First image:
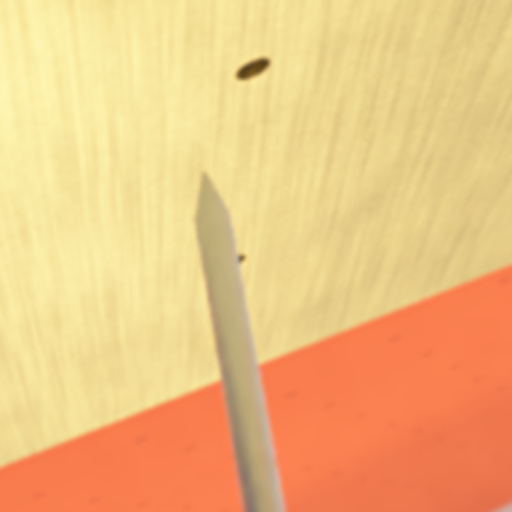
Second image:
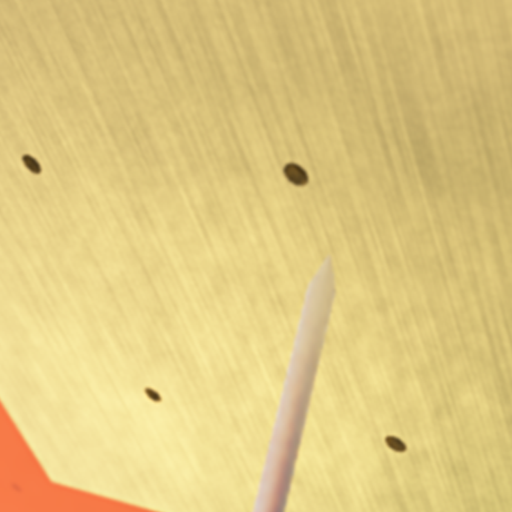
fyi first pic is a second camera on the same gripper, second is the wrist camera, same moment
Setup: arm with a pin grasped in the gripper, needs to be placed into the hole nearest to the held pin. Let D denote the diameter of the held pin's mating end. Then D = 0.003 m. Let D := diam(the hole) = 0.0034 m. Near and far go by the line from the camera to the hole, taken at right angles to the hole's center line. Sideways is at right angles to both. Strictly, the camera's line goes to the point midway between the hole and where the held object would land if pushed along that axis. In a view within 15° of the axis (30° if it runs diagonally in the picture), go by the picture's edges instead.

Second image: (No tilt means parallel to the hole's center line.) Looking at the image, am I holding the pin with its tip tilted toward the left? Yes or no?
Yes
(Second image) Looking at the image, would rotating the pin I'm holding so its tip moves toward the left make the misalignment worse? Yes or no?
Yes
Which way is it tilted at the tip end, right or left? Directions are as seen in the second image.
left
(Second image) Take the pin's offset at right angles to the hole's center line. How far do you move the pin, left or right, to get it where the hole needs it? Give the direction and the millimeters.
9 mm left
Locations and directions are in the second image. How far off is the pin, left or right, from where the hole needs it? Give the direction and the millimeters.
9 mm right
